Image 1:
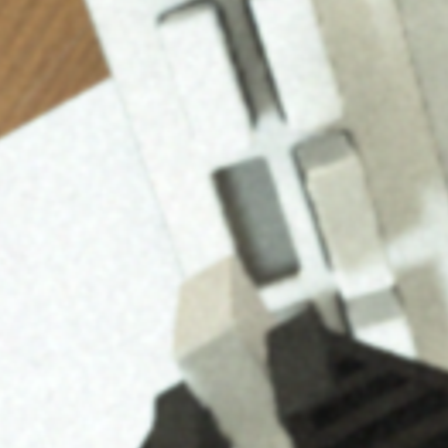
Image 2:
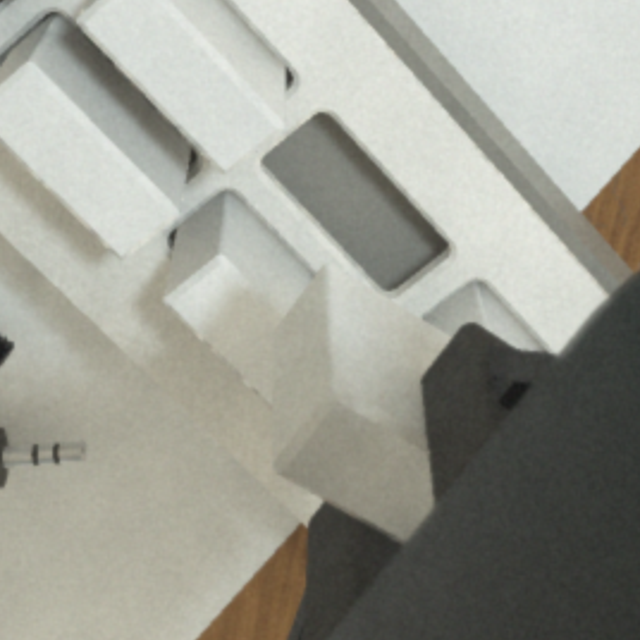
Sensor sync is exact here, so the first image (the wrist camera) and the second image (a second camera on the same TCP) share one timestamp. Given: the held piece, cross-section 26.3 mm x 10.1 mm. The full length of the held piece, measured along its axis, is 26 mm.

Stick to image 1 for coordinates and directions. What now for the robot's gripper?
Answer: Roll the held piece 15° clockwise, as seen from its rear end. Move the held piece 4.0 mm right and 1.8 mm closer to the camera. Then push it straight in.

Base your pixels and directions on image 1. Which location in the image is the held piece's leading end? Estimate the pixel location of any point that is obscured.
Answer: (248, 332)

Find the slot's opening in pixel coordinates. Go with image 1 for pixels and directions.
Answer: (258, 226)

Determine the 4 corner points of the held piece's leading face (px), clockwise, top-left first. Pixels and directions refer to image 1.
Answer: (182, 283), (229, 256), (312, 379), (267, 405)

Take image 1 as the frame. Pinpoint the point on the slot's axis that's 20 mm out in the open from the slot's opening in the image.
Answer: (263, 260)

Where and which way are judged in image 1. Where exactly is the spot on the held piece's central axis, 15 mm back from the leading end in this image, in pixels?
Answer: (251, 377)

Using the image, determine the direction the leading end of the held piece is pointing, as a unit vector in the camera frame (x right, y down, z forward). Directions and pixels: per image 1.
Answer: [0.03, -0.23, 0.97]

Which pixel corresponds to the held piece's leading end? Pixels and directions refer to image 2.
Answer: (402, 356)

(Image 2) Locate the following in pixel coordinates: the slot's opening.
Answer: (357, 210)

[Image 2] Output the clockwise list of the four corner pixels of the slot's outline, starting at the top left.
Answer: (254, 165), (323, 108), (457, 254), (389, 306)

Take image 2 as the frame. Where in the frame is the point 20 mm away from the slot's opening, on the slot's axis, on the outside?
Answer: (364, 275)

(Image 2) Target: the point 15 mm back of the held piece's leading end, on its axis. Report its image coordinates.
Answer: (415, 435)

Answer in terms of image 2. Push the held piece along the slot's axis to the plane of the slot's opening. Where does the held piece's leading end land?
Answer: (376, 186)

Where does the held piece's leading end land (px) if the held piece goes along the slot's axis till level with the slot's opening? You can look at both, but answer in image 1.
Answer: (239, 236)

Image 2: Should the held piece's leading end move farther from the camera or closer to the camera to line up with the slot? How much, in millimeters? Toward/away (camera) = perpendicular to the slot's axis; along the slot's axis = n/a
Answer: 3.2 mm farther
